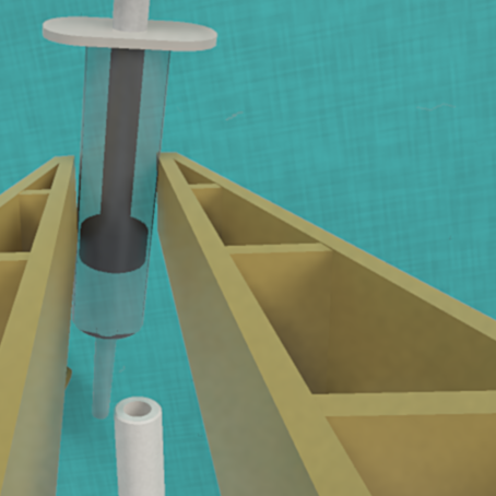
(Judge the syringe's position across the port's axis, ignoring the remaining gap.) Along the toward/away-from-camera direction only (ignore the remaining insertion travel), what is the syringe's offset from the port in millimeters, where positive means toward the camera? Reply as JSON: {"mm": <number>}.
{"mm": 2.4}
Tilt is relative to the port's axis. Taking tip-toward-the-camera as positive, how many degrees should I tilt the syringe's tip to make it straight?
9 degrees
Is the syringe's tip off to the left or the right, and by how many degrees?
The left, 7°
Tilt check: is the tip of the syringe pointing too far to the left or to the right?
left
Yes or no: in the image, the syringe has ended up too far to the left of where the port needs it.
Yes
